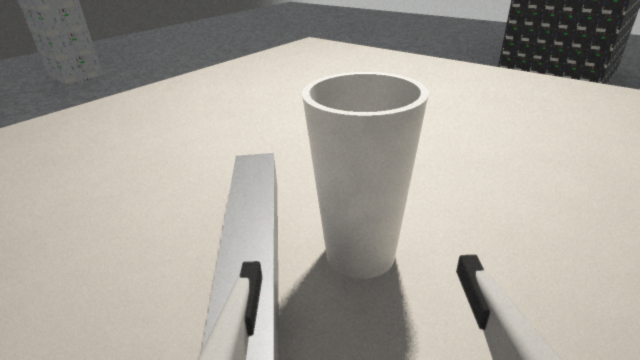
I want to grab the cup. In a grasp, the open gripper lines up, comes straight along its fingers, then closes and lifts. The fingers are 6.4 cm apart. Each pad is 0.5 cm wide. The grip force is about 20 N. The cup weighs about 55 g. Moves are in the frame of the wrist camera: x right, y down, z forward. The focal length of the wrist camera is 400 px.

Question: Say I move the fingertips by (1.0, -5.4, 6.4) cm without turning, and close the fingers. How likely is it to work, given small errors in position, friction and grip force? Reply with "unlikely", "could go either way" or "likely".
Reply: likely

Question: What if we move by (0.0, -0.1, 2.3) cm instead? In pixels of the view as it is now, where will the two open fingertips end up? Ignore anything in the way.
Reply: (270, 252) and (436, 247)

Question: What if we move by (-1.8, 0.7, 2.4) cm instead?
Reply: (225, 272) and (389, 267)

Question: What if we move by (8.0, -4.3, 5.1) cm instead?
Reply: (453, 149) and (594, 144)

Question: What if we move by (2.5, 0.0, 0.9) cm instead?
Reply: (337, 263) and (519, 257)

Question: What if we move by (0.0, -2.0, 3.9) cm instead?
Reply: (275, 202) and (425, 197)

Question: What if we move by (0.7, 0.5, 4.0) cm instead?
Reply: (292, 260) and (442, 255)

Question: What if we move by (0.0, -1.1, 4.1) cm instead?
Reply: (275, 221) and (424, 216)
